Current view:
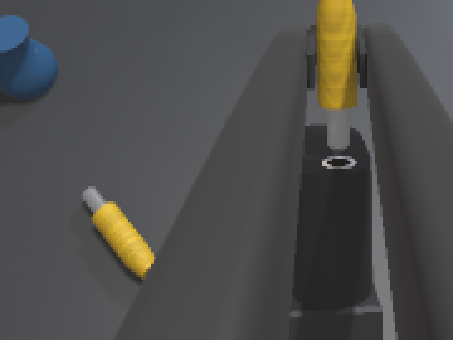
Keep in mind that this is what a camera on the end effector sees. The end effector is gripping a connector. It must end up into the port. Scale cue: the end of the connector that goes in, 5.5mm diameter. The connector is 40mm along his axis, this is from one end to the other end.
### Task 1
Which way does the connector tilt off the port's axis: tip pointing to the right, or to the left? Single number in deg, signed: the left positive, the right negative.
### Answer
0
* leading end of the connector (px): [338, 147]
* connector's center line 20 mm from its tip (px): [336, 68]
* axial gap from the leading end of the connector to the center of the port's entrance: 3.8 mm
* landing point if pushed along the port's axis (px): [338, 162]
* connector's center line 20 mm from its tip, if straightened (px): [336, 68]
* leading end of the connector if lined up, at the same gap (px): [338, 147]
